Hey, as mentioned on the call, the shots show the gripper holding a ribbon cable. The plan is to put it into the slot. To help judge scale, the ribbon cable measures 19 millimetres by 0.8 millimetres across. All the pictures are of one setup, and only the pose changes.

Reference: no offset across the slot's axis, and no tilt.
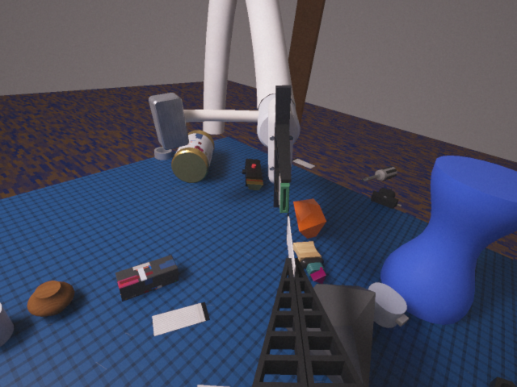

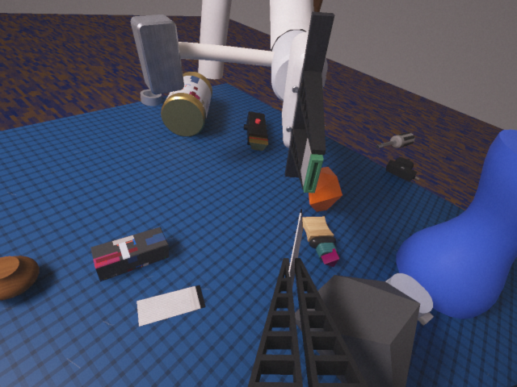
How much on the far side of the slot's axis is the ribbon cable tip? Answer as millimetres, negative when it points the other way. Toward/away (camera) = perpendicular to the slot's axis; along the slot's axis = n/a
32.7
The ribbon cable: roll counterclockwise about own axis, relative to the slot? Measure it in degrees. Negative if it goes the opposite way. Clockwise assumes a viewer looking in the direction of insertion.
11.5
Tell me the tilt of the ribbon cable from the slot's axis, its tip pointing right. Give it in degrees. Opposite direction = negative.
12.2
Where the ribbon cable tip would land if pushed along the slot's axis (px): (301,217)
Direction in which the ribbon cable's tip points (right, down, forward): [0.25, -0.64, 0.73]
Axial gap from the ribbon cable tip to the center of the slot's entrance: 1.4 mm

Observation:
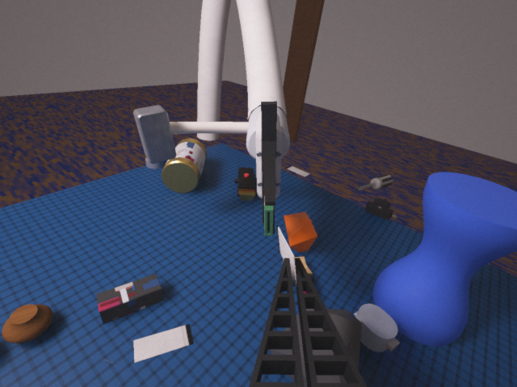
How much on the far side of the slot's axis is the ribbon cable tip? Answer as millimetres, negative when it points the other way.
1.4
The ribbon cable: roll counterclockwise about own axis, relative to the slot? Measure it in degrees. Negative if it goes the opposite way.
4.7
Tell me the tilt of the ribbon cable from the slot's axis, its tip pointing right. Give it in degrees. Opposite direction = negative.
-8.7
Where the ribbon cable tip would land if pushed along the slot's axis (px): (277,224)
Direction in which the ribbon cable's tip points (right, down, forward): [-0.11, -0.23, 0.97]
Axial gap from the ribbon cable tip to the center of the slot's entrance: 14.6 mm

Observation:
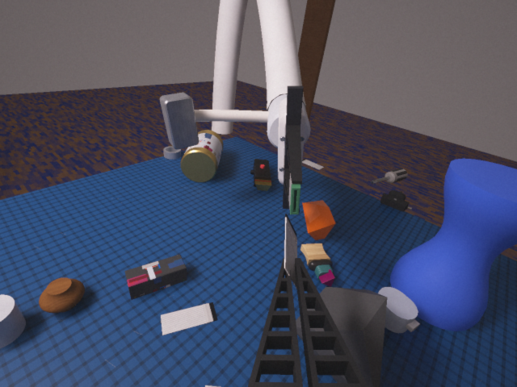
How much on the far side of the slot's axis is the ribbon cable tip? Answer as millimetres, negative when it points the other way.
-0.8
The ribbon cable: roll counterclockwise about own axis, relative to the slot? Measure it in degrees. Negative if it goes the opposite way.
24.3
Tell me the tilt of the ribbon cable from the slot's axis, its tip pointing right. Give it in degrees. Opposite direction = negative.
2.8
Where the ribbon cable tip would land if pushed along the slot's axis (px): (289,201)
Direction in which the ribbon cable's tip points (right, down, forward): [0.10, -0.53, 0.84]
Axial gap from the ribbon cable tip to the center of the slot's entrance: 27.6 mm

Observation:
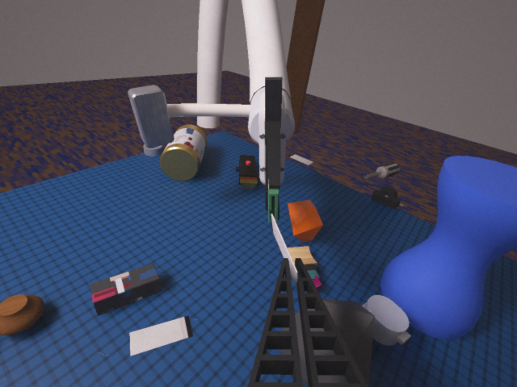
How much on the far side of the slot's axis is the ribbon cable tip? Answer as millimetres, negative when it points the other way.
2.9
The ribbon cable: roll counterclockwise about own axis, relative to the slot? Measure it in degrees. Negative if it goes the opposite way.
6.8
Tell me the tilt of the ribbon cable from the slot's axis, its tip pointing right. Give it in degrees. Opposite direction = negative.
-16.2
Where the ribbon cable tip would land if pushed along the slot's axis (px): (270,211)
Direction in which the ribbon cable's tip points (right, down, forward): [-0.26, -0.63, 0.73]
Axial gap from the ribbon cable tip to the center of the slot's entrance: 8.3 mm

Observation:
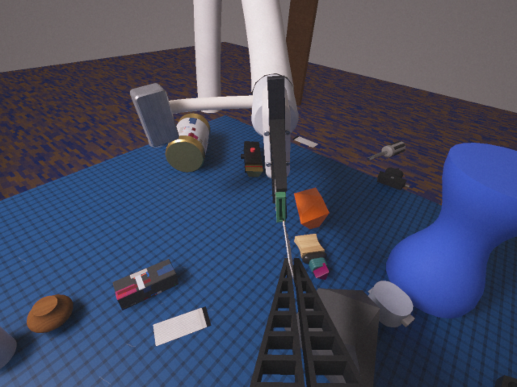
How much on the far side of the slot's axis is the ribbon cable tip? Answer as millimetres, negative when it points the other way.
7.1
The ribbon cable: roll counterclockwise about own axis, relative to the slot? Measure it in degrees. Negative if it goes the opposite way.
10.9
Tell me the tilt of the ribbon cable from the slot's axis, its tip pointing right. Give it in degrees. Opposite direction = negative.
-1.7
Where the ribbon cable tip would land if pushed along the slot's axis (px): (284,217)
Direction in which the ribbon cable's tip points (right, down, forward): [0.01, -0.40, 0.92]
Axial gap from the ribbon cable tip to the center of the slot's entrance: 12.7 mm
